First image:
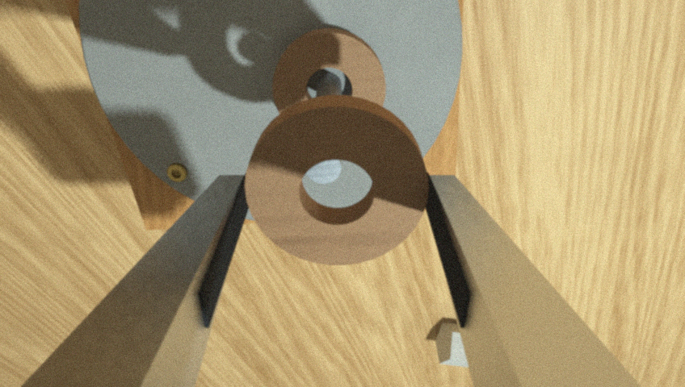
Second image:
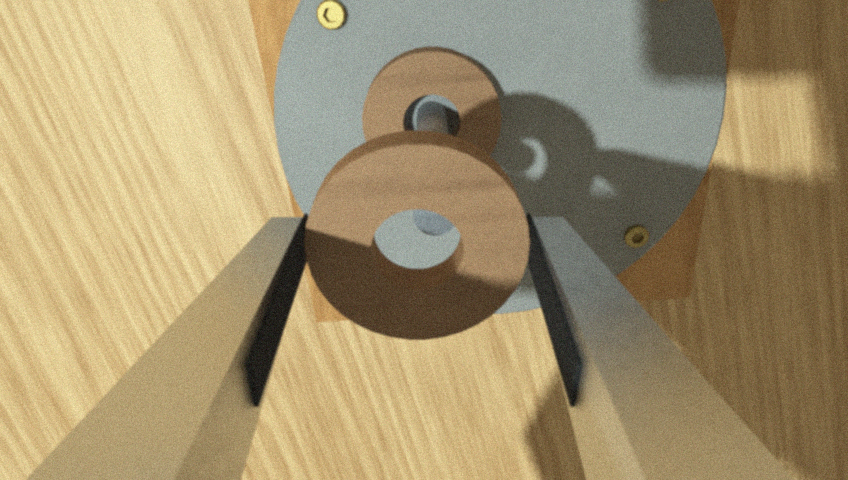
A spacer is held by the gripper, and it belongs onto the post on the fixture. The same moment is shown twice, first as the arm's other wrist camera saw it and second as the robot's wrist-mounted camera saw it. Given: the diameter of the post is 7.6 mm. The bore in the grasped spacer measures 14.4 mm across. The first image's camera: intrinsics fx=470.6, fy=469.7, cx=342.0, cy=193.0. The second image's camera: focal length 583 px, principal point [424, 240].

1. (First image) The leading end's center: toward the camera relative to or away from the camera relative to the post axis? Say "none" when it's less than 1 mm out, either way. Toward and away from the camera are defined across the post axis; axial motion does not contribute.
none
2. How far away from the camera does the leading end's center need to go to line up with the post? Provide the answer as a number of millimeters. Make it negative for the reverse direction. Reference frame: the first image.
1
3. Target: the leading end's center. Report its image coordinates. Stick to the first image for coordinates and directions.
[337, 177]
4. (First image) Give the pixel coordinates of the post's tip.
[323, 168]
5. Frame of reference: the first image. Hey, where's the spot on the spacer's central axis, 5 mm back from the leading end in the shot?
[336, 189]
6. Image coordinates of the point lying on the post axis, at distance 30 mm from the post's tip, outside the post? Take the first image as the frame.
[316, 255]
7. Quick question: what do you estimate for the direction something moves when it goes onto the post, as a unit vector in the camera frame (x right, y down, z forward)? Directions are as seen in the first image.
[0.00, -0.50, 0.86]
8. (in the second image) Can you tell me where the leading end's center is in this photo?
[417, 231]
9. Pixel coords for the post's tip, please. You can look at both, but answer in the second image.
[435, 216]
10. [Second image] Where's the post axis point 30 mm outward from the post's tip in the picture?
[439, 322]
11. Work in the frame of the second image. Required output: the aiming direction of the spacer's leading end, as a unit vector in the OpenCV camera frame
[-0.01, -0.48, 0.88]
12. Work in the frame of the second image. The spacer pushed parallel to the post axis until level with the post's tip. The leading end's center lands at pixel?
[417, 218]
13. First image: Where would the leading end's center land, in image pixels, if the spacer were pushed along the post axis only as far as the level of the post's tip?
[337, 166]
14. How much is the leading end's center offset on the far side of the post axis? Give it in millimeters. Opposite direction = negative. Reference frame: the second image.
0
